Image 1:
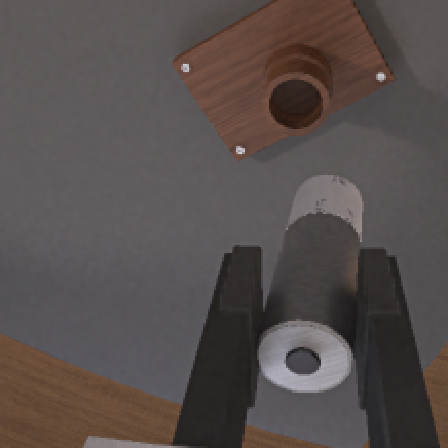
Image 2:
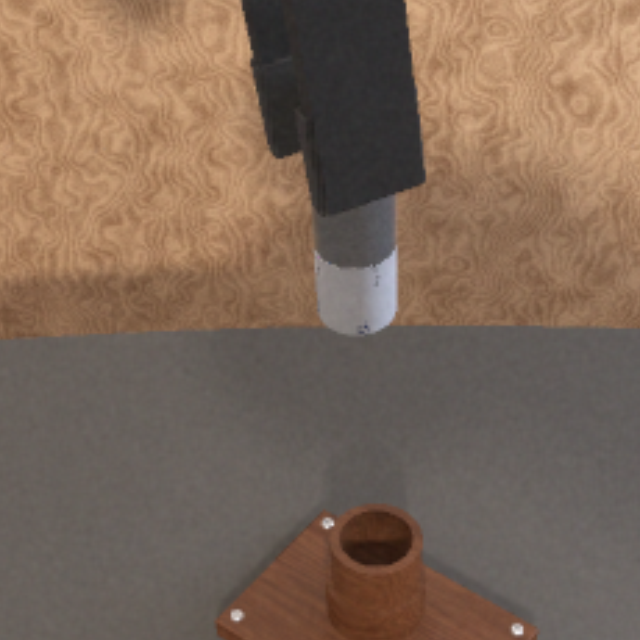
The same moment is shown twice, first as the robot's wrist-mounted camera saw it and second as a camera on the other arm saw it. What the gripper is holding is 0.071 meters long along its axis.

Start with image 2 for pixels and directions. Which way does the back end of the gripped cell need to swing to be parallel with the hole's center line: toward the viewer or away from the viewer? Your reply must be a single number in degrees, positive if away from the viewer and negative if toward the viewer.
7
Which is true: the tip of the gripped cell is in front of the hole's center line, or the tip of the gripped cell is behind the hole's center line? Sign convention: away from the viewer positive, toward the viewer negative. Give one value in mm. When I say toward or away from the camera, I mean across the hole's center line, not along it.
10.4
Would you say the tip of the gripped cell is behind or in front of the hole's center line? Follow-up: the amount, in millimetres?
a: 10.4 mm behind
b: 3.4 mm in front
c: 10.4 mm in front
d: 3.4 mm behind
a
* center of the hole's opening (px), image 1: (295,104)
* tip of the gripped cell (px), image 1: (328,204)
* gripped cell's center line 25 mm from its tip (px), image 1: (321,247)
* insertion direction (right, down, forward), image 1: [0.00, -0.35, 0.94]
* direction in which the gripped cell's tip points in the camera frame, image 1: [0.10, -0.30, 0.95]
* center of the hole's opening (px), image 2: (376,538)
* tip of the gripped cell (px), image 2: (356,308)
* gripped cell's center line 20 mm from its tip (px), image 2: (355,253)
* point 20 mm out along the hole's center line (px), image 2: (376,495)
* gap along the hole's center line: 83.2 mm
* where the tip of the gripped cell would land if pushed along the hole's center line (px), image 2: (359,513)
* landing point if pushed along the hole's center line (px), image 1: (323,103)
